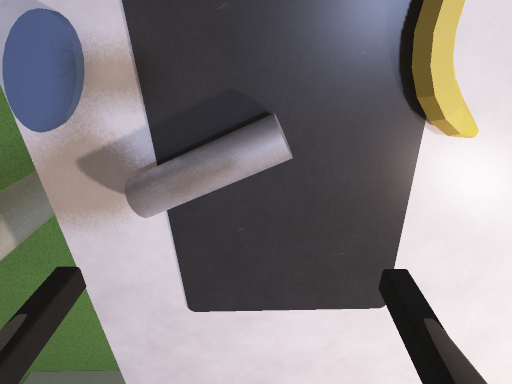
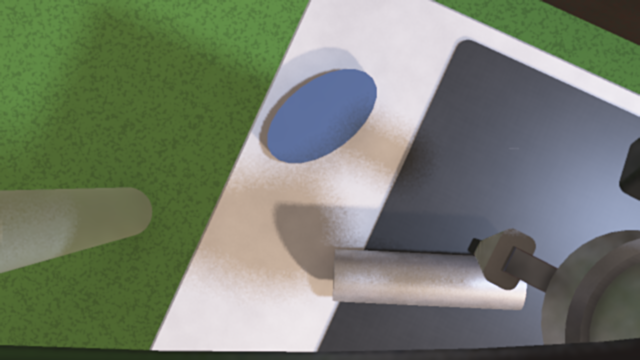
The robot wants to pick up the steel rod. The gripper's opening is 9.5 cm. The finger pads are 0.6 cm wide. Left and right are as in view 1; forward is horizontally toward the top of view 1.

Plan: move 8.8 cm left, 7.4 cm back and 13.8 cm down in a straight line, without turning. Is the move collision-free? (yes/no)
yes
